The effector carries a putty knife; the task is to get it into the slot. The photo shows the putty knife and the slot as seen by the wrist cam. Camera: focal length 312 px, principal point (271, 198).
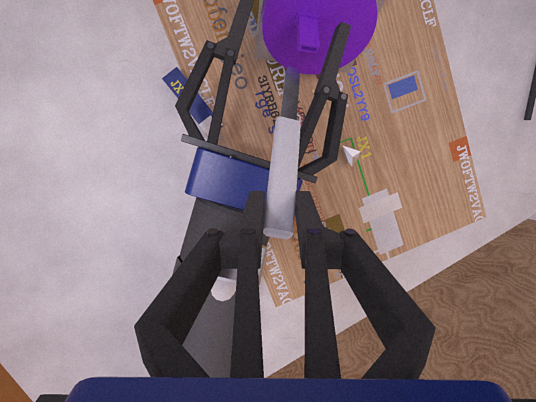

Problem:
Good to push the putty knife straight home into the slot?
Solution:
No. Tilt the putty knife's rear end 4.6° right and 3.5° to the far side, pivoting on its leading end. Turn it 2.5° counterclockwise, as seen from its rear end. Move the putty knife 13 mm right and 5 mm to the far side. Then slide it straight in.
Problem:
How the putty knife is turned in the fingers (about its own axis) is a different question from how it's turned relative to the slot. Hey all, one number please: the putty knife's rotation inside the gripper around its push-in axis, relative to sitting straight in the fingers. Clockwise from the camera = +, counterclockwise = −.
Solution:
13.8°
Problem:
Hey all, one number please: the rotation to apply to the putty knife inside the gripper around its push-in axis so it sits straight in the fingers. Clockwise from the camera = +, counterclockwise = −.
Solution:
-13.8°
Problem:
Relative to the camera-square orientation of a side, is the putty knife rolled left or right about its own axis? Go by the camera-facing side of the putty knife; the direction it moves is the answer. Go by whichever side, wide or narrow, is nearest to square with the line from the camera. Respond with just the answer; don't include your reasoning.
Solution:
right
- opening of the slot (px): (308, 48)
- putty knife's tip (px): (293, 67)
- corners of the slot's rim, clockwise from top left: (302, 45), (316, 48), (315, 51), (301, 48)
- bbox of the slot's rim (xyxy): [301, 45, 316, 51]
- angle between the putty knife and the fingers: 36.9°
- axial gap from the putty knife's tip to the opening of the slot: 26 mm
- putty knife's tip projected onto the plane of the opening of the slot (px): (292, 44)
